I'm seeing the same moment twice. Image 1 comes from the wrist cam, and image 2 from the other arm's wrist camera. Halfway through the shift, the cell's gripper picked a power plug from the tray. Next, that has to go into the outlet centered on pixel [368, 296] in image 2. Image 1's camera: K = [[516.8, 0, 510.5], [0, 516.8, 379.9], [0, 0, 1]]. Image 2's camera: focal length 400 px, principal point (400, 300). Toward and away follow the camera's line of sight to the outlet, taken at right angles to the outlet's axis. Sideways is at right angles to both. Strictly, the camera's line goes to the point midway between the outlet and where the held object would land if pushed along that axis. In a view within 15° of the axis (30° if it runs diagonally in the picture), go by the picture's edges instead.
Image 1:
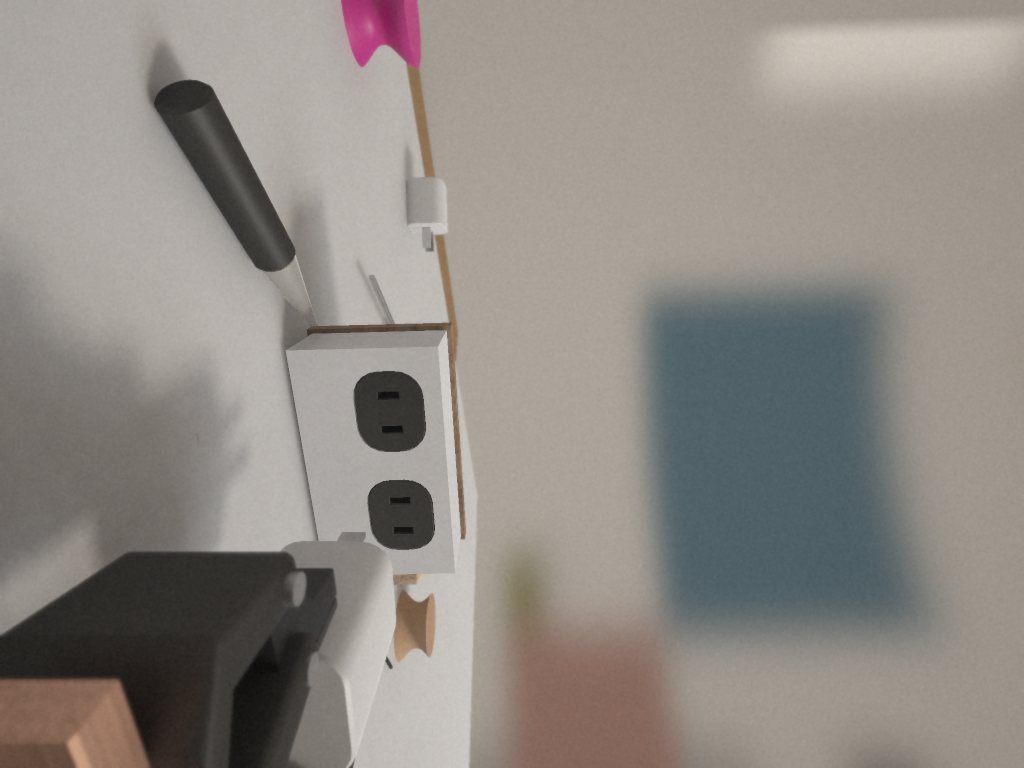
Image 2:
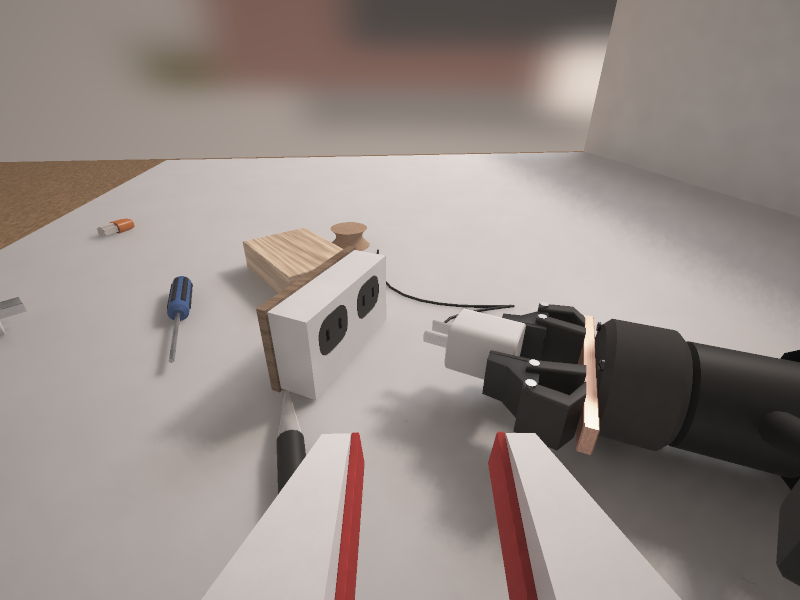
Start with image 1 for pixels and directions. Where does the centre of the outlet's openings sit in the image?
(401, 515)
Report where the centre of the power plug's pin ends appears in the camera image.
(356, 554)
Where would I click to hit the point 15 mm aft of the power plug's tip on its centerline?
(338, 591)
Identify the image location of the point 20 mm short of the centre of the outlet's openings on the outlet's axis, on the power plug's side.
(389, 549)
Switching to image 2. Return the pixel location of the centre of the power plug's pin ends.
(428, 330)
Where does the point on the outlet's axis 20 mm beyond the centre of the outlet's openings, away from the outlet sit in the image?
(397, 303)
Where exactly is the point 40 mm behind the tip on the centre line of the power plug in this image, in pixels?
(499, 350)
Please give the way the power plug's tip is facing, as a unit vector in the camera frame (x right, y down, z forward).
[-0.90, -0.23, 0.38]
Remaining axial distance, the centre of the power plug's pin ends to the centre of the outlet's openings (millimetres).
47.5 mm
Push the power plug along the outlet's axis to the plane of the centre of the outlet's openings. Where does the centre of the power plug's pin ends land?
(353, 312)
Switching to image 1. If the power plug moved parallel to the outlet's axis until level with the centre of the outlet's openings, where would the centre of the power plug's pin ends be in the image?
(394, 469)
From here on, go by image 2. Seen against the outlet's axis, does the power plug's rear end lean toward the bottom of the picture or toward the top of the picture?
down
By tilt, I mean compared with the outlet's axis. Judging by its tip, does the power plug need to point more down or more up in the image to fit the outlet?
down
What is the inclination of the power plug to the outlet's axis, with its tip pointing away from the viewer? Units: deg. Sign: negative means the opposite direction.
2
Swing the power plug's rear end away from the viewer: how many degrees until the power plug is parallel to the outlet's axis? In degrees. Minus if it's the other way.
2
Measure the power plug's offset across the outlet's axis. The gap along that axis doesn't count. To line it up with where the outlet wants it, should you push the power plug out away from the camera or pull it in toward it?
Push out
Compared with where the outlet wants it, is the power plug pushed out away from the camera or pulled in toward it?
Pulled in
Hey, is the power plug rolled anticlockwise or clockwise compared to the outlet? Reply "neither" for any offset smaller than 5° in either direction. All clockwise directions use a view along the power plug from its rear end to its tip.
neither
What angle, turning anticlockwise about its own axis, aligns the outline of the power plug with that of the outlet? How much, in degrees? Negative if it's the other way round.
2
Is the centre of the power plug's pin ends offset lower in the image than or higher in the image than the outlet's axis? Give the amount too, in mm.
lower, 11.3 mm
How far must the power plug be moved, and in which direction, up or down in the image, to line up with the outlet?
11.3 mm up
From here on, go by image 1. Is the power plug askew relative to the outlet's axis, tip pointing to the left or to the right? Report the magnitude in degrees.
right, 1°
